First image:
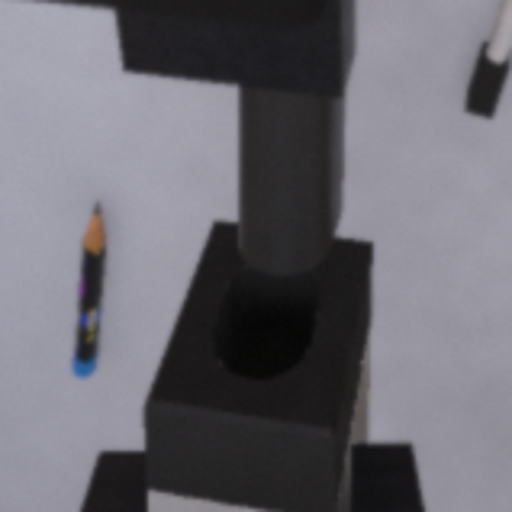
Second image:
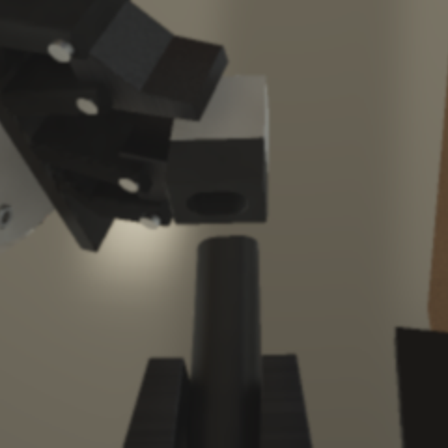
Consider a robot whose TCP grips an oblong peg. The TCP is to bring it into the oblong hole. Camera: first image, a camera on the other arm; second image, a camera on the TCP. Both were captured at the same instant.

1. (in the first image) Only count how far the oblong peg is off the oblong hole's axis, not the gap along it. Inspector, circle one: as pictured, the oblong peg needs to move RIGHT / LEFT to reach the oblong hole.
Left

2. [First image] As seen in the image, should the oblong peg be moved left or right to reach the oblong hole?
Left

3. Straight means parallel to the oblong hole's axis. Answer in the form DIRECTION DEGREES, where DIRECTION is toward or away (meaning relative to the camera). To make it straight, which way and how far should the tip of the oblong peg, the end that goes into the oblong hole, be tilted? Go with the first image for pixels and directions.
away 3.0

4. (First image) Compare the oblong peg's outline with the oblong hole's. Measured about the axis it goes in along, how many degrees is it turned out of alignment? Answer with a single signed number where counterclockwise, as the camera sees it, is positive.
-3.1 degrees

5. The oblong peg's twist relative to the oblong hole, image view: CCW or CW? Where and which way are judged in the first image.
CW

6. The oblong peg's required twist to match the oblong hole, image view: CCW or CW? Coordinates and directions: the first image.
CCW

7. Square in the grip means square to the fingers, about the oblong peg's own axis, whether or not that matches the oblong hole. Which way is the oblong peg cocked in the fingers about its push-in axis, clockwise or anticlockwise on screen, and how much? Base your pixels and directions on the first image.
clockwise, 3.1°

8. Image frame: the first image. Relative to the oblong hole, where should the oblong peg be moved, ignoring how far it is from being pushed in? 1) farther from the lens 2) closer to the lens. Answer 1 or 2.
2
